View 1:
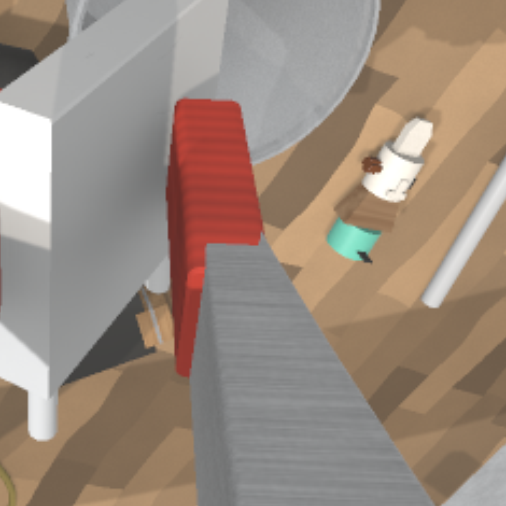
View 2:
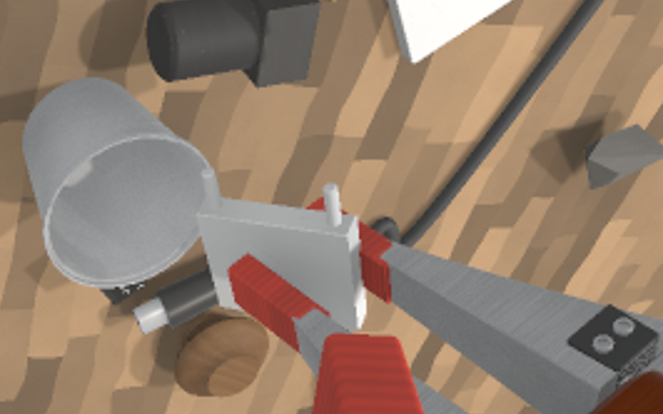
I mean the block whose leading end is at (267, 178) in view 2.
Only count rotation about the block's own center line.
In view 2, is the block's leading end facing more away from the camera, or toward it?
Toward
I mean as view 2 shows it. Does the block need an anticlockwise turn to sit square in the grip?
No
